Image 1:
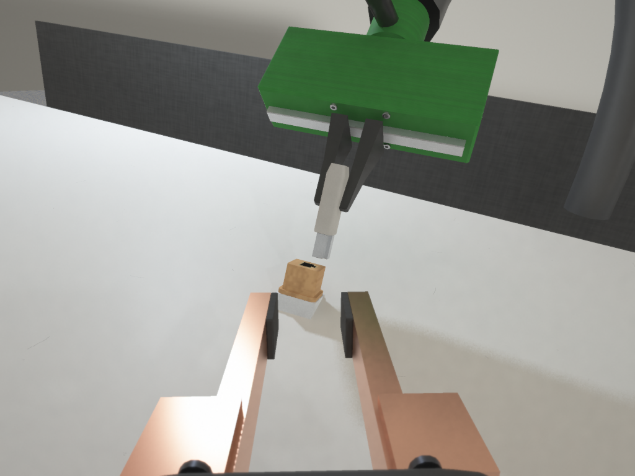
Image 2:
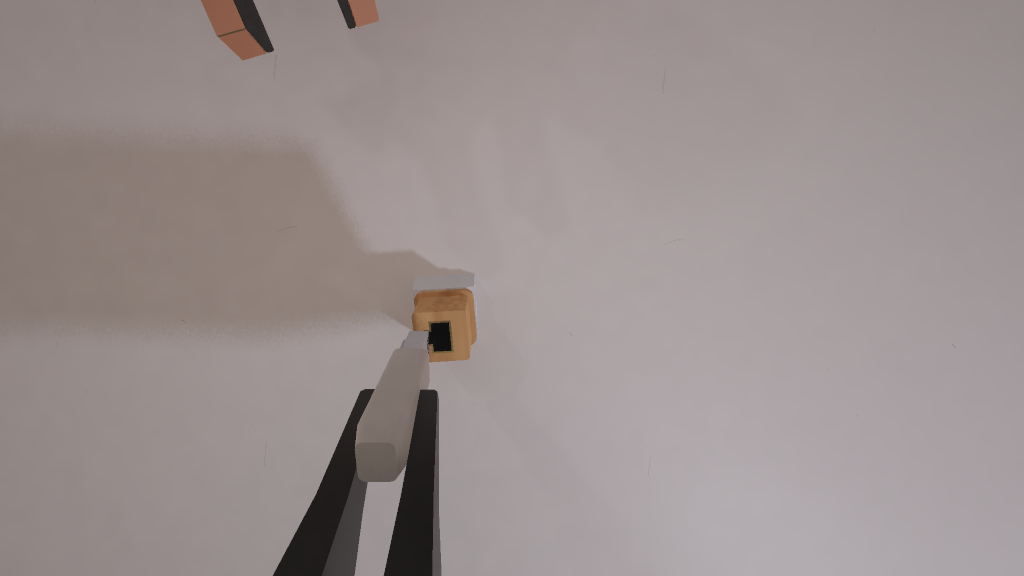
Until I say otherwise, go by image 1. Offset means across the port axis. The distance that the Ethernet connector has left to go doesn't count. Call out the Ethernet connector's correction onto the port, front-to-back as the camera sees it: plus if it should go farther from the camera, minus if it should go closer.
+2 mm
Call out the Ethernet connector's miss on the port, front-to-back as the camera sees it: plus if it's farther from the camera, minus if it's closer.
-2 mm
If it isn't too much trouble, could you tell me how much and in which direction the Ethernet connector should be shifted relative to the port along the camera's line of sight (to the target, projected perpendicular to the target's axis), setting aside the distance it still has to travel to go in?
2 mm away from the camera
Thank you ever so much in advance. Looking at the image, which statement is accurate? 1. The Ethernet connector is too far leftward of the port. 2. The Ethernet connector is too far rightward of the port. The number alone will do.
2
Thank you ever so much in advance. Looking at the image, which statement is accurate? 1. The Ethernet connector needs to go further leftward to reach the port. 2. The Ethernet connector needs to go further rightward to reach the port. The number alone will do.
1
